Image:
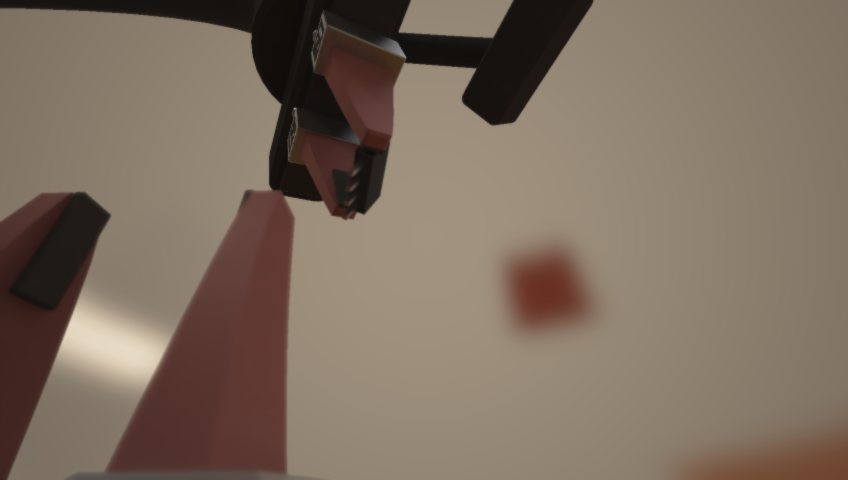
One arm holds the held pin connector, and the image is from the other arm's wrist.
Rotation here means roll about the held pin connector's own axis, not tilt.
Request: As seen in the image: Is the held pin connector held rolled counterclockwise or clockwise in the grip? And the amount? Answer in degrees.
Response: counterclockwise, 13.5 degrees
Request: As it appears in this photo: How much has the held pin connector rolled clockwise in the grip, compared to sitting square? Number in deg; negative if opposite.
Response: -13.5
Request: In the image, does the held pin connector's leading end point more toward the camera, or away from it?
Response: toward
